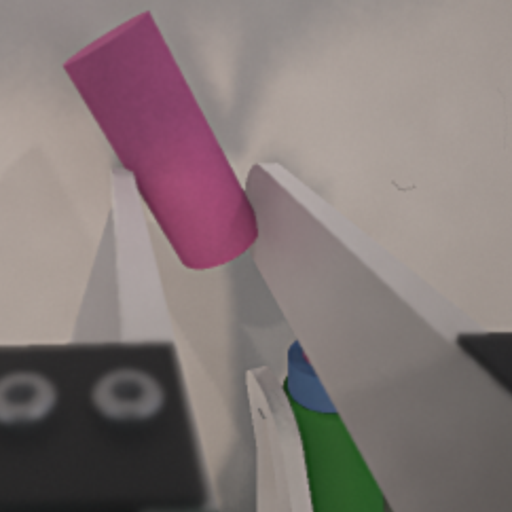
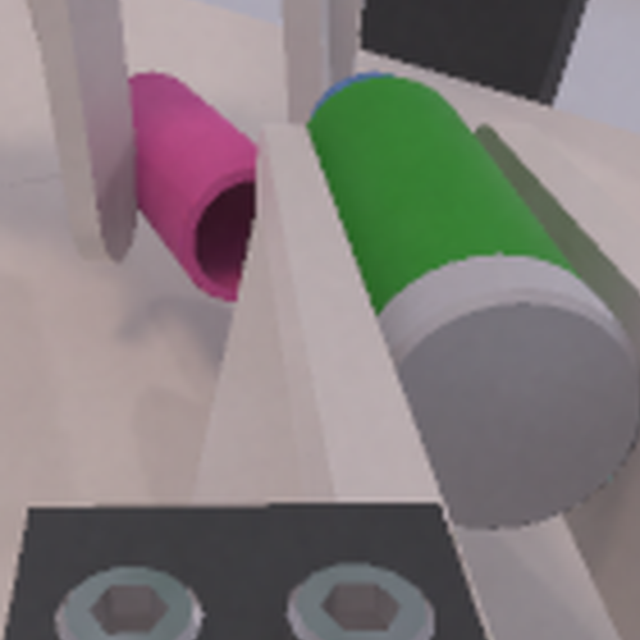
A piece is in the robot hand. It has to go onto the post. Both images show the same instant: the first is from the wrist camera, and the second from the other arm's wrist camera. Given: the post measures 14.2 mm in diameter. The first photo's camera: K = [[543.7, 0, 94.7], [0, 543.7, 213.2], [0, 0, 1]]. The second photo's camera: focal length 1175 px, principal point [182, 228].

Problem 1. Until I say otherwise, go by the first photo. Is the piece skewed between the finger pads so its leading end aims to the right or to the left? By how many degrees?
29° right
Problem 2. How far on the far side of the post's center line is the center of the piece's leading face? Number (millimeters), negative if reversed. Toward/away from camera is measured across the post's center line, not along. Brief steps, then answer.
The first photo: leading end at [219, 241], post at [320, 332]
The second photo: leading end at [250, 236], post at [363, 118]
Let g be the gap along the axis, d the offset away from the first photo's camera, and s the offset to the right in the first photo
s ≈ -16.0 mm
In the first photo it looks 18.9 mm out along the axis: 0.81 g + 0.59 d + 0.05 s = 18.9
In the second photo it looks -6.9 mm out along the axis: 0.33 g - 0.93 d - 0.16 s = -6.9
Solving: g = 13.4 mm, d = 14.9 mm
Answer: 14.9
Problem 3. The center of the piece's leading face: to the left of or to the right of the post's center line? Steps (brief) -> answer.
Leading end at [219, 241], post at [320, 332]
Gap along the axis ≈ 13.4 mm
Pushed straight on, it lands at [230, 296]
Its miss has a component of 84.0 px to the left
Scale that way ≈ 5.24 px/mm
Offset = 84.0 / 5.24 = 16.0 mm
Answer: left
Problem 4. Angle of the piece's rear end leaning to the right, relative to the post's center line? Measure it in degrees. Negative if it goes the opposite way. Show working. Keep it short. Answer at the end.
Leading end at [219, 241]
30 mm back along its center line: [150, 118]
If it were straight, that would be at [193, 100]
The difference has a component of 44.9 px to the left
At about 5.36 px/mm, that's 44.9 / 5.36 = 8.4 mm
Its rear end leans asin(8.4 / 30) = 16° that way, so its leading end points to the right
Answer: -16
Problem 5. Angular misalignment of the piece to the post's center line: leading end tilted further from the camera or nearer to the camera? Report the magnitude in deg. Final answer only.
5° further
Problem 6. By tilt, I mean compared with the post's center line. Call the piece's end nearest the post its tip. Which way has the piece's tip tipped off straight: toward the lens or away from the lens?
Away from the lens, by 5°.
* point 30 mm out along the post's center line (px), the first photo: [303, 181]
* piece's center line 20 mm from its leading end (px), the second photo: [200, 183]
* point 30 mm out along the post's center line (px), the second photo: [329, 48]
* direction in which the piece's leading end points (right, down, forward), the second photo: [0.29, 0.36, -0.89]
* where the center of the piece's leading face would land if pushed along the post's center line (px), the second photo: [257, 283]
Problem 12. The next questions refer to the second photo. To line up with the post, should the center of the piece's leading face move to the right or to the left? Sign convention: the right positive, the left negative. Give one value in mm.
15.8
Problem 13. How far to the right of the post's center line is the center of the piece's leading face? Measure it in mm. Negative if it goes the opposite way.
-15.8
